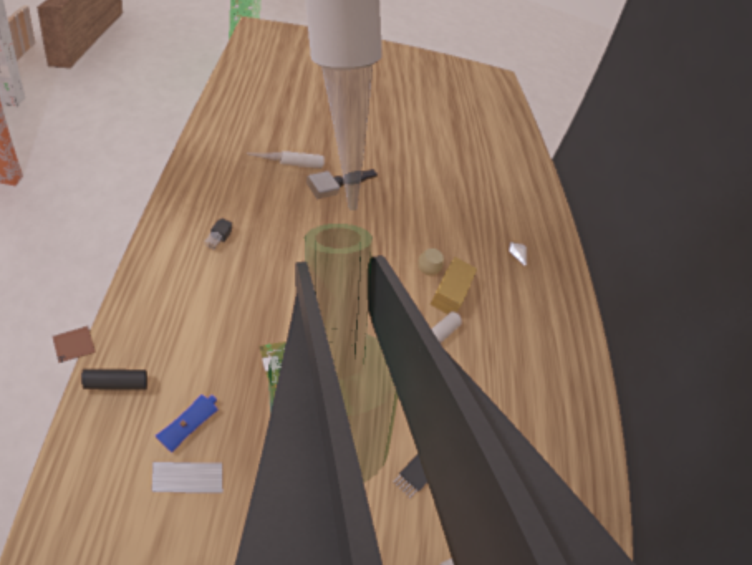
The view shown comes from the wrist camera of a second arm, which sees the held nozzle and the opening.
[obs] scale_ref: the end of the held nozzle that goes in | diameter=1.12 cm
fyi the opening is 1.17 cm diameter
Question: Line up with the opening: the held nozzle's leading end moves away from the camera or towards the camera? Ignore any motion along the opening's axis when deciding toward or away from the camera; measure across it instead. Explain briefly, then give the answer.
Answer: Tip at (352, 208), opening at (338, 237)
Gap along the axis ≈ 6.9 mm
Pushed straight in, it lands at (352, 232)
Its miss has a component of 4.9 px away from the camera
Scale that way ≈ 1.72 px/mm
Offset = 4.9 / 1.72 = 2.8 mm
=> Towards

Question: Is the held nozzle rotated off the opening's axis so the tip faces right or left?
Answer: Right

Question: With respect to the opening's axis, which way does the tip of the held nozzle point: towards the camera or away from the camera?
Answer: Away
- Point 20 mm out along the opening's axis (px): (338, 161)
